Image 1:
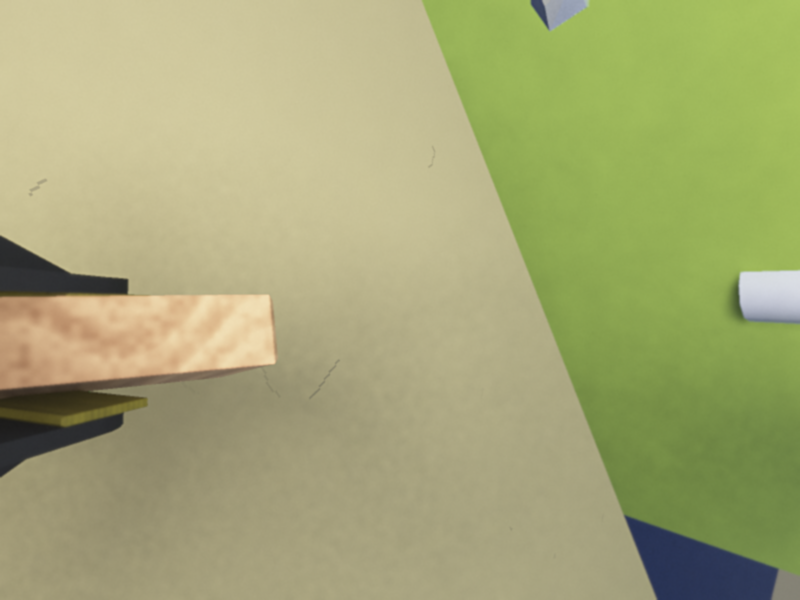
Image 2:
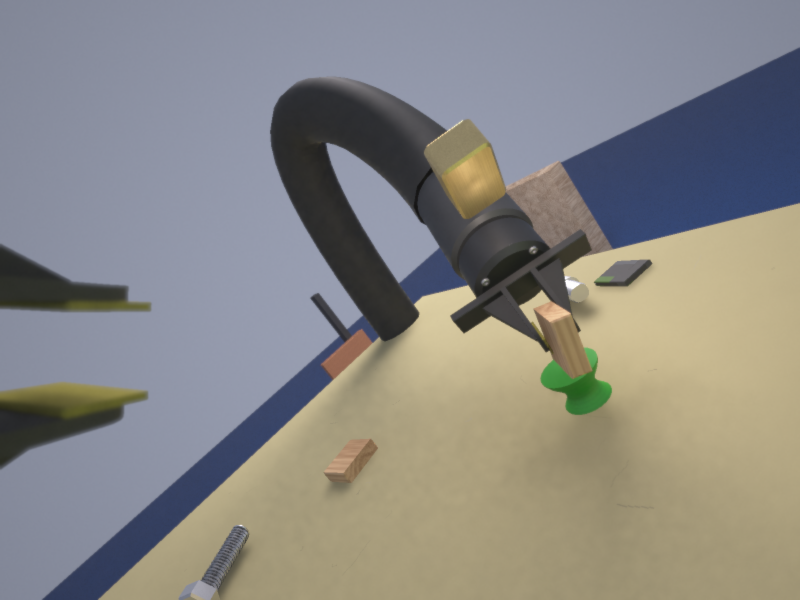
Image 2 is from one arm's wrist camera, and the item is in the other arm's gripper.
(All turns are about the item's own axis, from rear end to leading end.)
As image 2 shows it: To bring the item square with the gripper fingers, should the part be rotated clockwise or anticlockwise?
anticlockwise
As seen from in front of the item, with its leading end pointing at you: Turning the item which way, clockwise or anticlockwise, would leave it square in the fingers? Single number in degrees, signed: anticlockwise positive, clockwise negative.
+12.2
